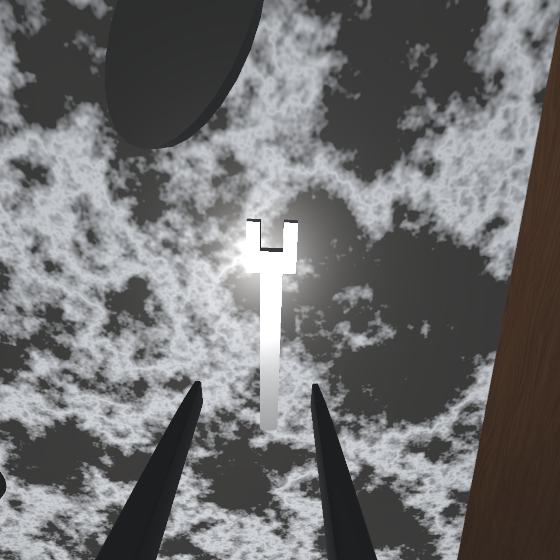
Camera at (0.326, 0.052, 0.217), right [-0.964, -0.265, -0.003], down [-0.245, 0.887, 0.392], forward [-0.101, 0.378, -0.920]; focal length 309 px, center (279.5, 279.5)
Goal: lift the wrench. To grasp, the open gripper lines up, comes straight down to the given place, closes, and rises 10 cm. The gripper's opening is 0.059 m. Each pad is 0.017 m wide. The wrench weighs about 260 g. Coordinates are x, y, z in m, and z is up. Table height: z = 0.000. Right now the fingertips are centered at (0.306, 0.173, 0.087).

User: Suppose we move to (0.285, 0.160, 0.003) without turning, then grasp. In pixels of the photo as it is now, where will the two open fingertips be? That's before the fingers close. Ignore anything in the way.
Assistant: (257, 307) and (332, 309)

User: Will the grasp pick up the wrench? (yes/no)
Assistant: yes
